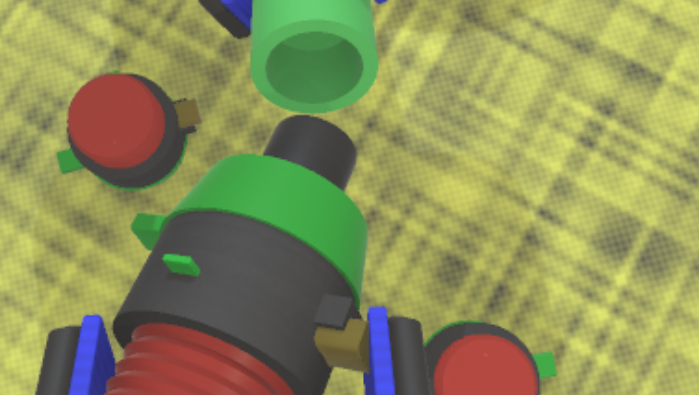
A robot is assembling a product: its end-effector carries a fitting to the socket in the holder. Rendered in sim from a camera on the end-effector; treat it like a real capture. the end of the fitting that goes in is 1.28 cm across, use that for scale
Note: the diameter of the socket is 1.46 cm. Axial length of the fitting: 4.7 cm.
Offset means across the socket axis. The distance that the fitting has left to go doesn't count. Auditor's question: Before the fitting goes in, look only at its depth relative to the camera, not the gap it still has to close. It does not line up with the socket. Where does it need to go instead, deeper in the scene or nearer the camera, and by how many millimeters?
Nearer the camera, 5.5 mm

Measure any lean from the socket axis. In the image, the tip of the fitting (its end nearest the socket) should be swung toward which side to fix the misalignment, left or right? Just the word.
left

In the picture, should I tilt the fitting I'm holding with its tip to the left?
Yes

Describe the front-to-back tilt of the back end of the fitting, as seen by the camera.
Leaning away from the camera

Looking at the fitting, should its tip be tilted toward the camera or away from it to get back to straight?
away

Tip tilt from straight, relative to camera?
5° toward the camera.
